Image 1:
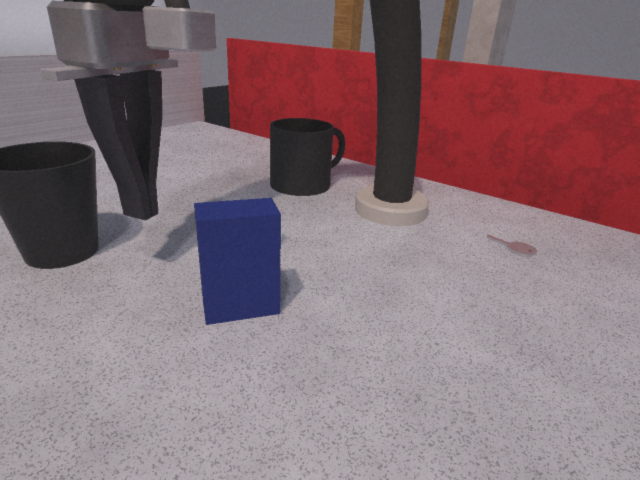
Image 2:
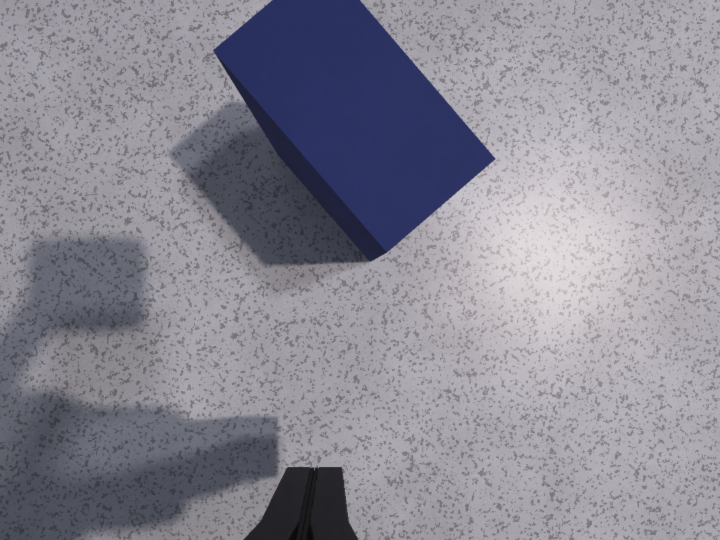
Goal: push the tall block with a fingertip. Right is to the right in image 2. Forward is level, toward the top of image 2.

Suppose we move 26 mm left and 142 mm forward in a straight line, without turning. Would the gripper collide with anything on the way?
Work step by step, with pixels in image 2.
Path of the gripper's tip: [314, 508] to [222, 12]
Height above the table: 55 mm to 55 mm
After 88 mm, a finger hits the tall block at [284, 131].
Answer: Yes.
